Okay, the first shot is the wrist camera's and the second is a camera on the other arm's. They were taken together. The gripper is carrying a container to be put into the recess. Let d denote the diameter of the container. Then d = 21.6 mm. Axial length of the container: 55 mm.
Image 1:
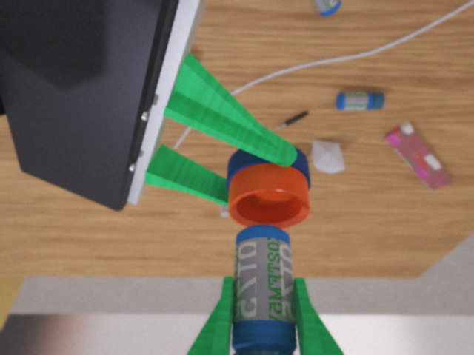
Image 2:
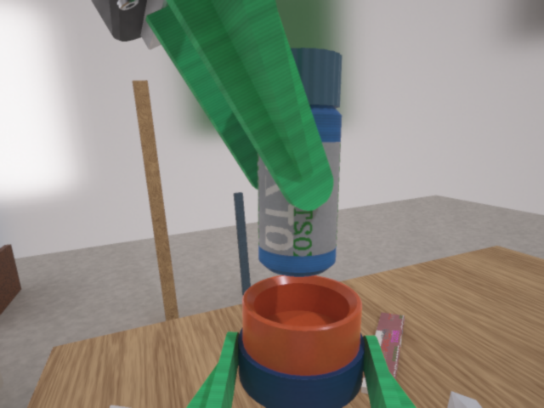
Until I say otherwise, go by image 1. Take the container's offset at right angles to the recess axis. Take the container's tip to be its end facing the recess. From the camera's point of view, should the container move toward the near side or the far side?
Toward the far side.
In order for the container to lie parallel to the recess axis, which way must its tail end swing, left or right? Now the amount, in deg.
0°
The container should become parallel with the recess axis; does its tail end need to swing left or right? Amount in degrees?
0°
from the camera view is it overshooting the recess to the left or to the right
to the left
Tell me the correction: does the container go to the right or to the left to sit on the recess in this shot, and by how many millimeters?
To the right, 2.8 millimeters
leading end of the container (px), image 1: (262, 234)
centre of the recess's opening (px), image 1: (268, 212)
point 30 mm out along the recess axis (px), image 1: (270, 281)
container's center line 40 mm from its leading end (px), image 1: (264, 345)
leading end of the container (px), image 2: (296, 264)
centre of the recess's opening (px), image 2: (301, 297)
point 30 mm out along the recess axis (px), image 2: (303, 198)
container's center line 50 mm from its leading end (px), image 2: (300, 77)
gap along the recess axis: 11.9 mm
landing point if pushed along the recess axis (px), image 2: (296, 303)
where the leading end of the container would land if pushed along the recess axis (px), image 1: (262, 208)
